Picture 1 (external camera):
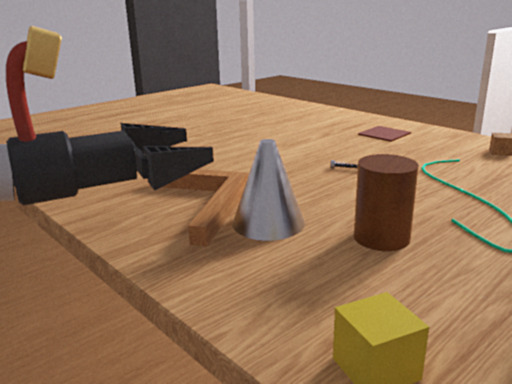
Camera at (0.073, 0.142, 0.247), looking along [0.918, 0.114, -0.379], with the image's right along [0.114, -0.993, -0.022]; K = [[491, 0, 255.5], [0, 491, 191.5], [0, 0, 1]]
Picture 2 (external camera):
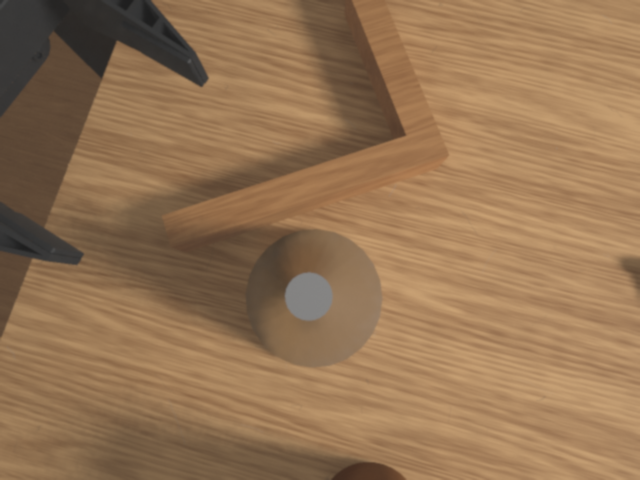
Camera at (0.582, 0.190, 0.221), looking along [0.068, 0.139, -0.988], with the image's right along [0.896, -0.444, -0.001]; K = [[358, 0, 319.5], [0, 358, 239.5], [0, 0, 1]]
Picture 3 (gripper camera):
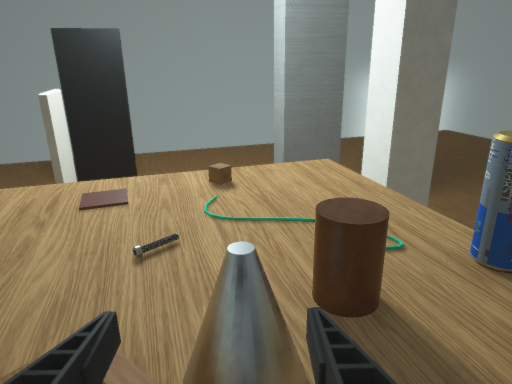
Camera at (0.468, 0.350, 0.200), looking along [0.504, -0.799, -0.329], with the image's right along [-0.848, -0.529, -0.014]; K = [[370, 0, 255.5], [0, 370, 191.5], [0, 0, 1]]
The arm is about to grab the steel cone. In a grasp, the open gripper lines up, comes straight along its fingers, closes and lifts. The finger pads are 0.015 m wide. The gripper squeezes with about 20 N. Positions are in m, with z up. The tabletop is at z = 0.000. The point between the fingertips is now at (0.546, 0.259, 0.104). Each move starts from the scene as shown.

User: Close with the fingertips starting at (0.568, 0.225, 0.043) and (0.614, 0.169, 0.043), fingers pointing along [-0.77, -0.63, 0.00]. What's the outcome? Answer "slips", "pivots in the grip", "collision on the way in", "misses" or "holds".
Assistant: collision on the way in

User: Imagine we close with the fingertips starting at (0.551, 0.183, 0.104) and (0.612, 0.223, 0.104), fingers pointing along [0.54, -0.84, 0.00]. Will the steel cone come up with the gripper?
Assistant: No.

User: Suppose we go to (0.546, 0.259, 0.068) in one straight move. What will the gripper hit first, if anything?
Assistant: Nothing
